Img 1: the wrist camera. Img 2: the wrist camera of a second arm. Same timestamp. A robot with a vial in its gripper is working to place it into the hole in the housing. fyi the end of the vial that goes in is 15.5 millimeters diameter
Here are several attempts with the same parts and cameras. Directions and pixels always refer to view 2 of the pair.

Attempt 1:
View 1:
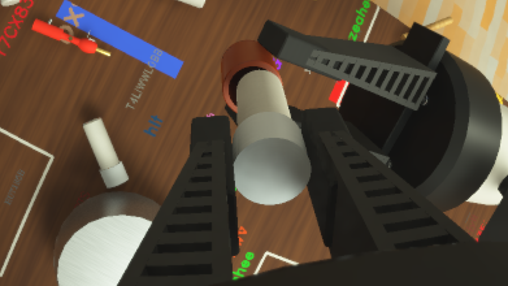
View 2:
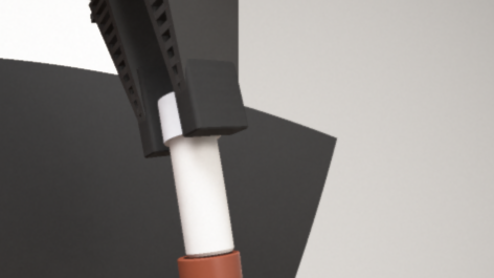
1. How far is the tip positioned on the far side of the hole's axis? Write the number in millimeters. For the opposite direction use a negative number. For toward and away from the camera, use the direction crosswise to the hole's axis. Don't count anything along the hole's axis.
-2.1
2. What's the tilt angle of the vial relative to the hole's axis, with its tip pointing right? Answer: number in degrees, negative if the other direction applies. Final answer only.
1
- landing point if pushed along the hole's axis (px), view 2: (210, 255)

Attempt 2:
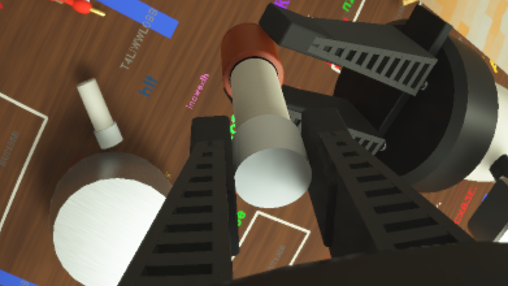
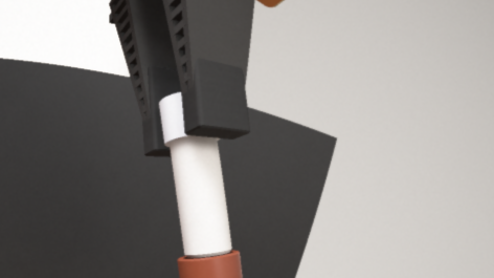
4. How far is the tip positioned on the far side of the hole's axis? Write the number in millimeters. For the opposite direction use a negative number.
0.1
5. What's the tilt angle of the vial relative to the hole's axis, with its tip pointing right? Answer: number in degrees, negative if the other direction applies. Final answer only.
0
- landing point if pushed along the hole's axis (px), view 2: (208, 254)
